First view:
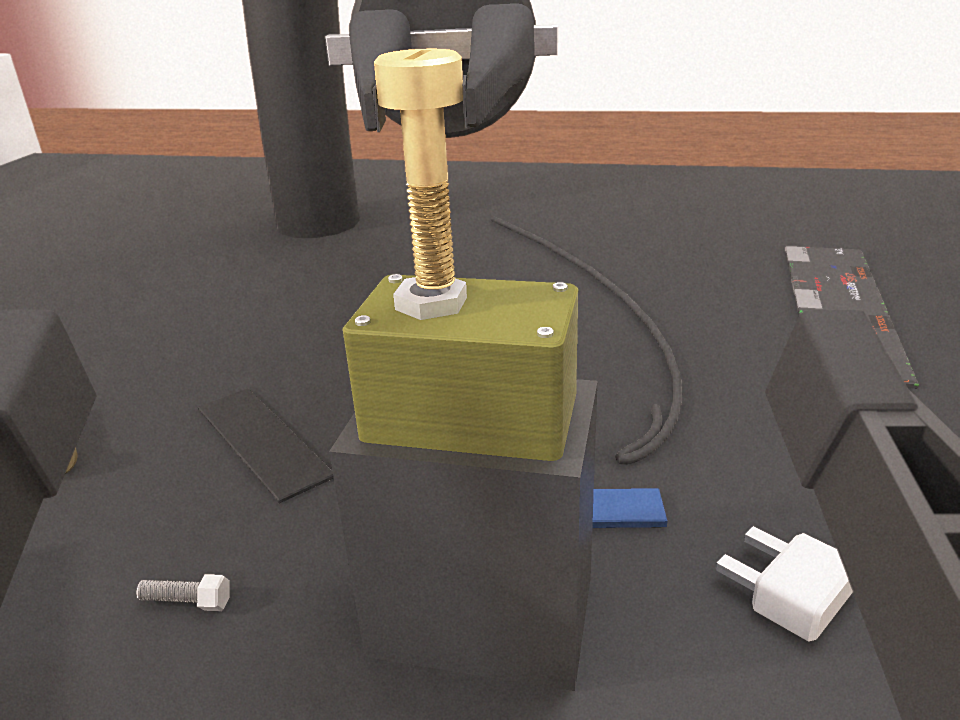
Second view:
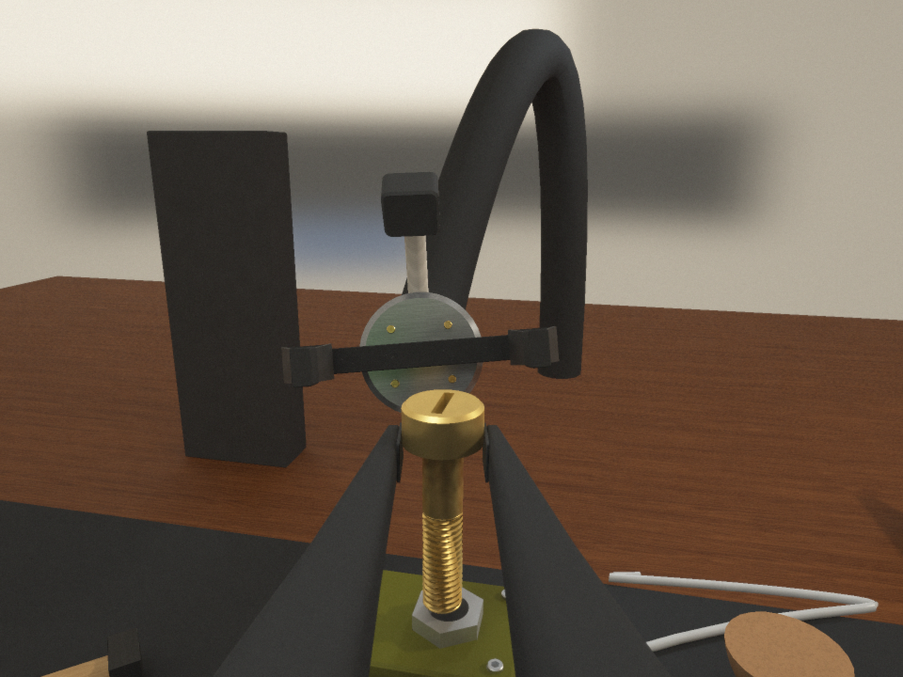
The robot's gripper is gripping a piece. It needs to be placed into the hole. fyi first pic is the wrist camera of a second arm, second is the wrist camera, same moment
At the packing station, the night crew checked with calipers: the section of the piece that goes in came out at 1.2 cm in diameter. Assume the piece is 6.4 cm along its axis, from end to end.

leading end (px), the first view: (435, 282)
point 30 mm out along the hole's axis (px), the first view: (422, 190)

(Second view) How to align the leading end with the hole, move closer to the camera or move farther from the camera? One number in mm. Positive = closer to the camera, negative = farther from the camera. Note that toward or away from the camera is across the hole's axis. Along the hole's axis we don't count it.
0.2
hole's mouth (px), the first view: (430, 288)
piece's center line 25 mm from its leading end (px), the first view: (429, 201)
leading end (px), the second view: (442, 601)
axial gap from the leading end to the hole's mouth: 2.0 mm

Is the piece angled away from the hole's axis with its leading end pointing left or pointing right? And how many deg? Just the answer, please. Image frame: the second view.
0°
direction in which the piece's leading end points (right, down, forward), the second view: [-0.01, 0.96, 0.28]
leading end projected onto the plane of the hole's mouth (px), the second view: (442, 606)
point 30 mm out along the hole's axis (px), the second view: (448, 519)
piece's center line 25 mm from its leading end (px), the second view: (442, 528)

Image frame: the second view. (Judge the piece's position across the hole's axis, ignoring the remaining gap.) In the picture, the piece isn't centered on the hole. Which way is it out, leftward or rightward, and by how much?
Leftward, 1.8 mm

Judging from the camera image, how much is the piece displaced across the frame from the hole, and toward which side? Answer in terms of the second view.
1.8 mm toward the left
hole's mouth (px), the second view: (448, 607)
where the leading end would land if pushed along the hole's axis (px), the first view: (436, 288)

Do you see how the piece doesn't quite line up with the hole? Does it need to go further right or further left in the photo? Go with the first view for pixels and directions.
It needs to go further left.

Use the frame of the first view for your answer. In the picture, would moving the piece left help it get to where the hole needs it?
Yes

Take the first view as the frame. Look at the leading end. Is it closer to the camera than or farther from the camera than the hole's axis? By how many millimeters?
0.4 mm closer
